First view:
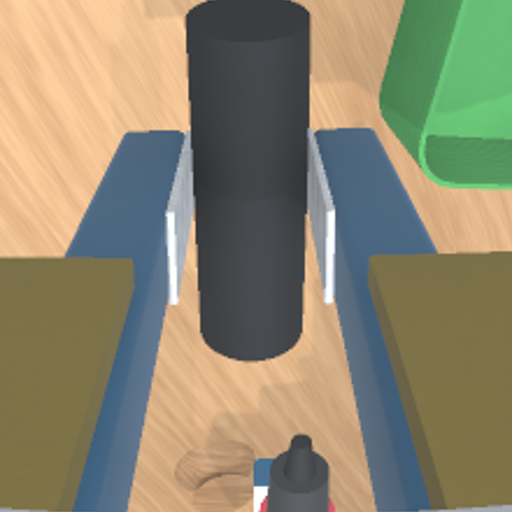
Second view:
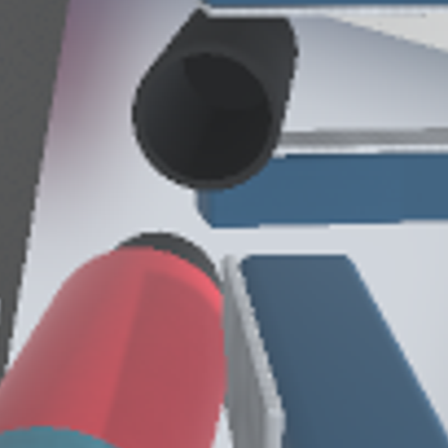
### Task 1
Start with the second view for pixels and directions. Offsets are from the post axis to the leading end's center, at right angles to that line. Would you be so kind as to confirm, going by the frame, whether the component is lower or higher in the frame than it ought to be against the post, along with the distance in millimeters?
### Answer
Higher, 8.1 mm

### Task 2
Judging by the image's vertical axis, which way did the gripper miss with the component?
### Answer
Up

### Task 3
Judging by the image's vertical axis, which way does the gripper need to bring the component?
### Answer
Down

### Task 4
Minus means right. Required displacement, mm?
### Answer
0.7 mm
